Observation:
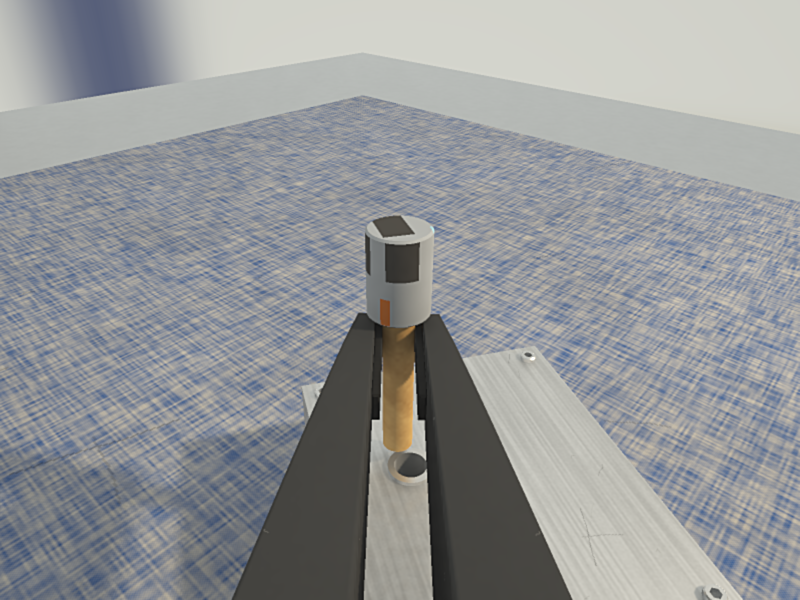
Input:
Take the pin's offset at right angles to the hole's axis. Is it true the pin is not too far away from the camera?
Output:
No
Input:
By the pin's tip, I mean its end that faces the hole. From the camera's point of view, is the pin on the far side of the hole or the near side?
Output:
The far side
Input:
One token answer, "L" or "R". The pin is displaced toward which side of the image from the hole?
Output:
L
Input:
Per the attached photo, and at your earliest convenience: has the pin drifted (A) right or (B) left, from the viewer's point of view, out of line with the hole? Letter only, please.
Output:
B
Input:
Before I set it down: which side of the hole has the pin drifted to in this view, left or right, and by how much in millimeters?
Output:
Left, 4 millimeters
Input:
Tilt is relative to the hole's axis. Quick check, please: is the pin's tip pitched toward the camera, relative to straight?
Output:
Yes
